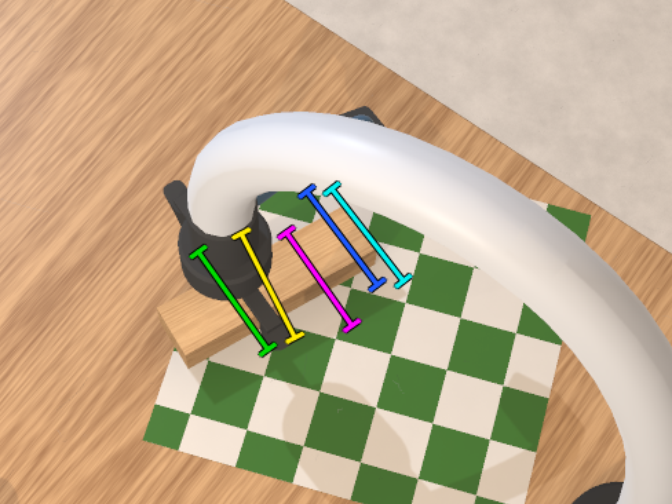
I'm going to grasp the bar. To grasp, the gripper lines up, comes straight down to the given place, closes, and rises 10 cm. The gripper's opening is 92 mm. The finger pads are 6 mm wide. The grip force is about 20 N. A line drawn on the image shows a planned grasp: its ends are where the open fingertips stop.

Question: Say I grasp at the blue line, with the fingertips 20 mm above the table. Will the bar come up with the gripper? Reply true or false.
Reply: true
